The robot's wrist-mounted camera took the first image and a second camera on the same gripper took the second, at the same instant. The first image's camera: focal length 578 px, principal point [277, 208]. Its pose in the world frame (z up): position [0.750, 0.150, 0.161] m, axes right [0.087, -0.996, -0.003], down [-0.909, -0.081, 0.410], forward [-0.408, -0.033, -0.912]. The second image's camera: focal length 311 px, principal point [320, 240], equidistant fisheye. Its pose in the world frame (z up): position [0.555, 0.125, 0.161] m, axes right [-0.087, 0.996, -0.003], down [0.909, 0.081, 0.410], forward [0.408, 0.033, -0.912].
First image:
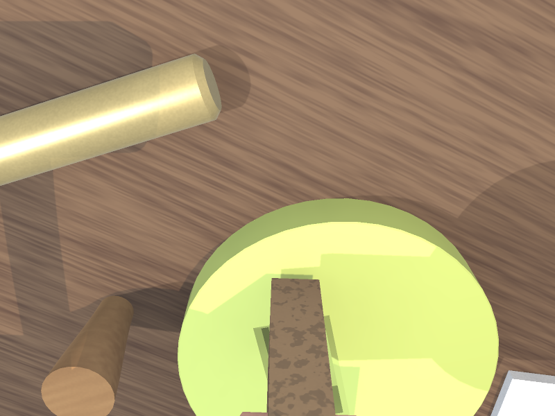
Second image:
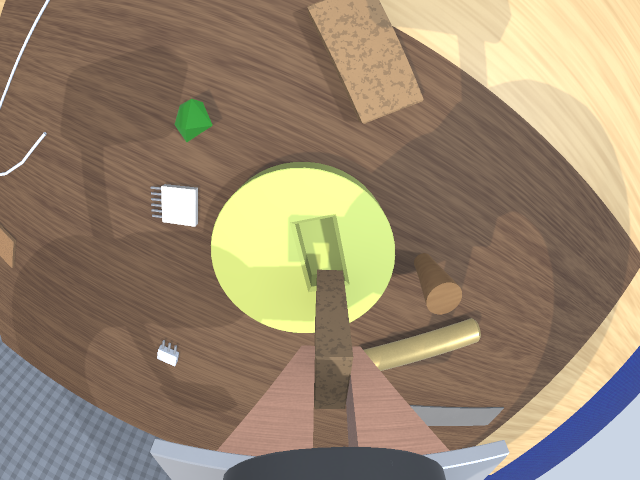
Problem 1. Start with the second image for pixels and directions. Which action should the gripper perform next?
Twist the held part 14° counterclockwise, as seen from its rear end. Shift the held part 3 mm left and 22 mm towards the camera. Then guide it straight in.
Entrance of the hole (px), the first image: [303, 376]
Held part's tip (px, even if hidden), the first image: [292, 324]
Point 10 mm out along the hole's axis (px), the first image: [305, 398]
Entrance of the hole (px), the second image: [321, 255]
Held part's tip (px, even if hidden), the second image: [328, 295]
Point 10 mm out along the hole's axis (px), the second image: [321, 264]
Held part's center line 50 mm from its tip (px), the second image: [330, 362]
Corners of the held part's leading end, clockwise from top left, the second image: [318, 270], [341, 270], [337, 317], [316, 316]
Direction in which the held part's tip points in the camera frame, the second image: [0.00, -0.41, 0.91]
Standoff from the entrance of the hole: 4 mm
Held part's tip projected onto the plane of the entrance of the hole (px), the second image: [328, 291]
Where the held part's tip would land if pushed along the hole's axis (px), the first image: [292, 317]
